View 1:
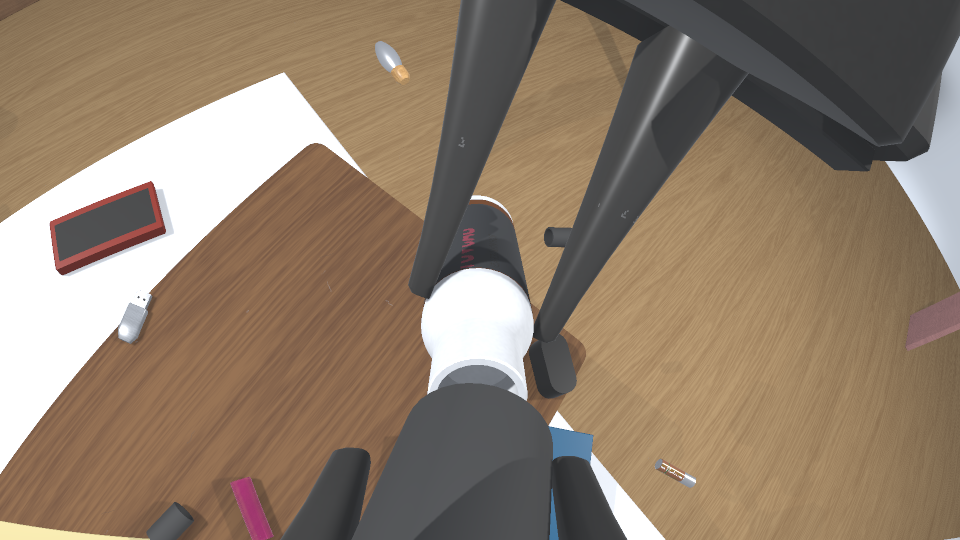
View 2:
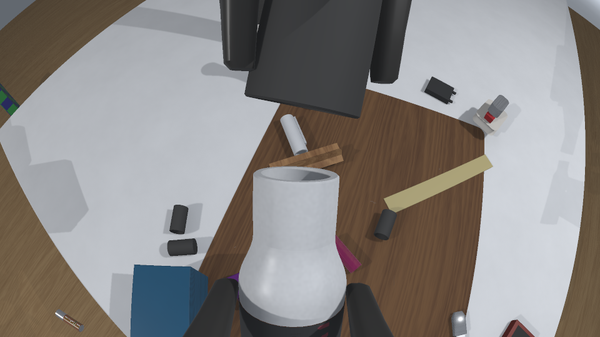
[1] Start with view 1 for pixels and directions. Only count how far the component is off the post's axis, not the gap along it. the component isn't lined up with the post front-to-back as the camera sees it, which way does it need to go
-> back, away from the camera
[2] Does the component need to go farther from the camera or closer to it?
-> Farther from the camera, by 1 mm.
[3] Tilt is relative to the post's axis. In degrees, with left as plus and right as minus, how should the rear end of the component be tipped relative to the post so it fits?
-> -8°
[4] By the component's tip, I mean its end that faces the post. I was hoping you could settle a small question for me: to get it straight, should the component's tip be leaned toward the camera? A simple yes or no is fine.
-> Yes
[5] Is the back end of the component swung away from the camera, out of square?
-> No
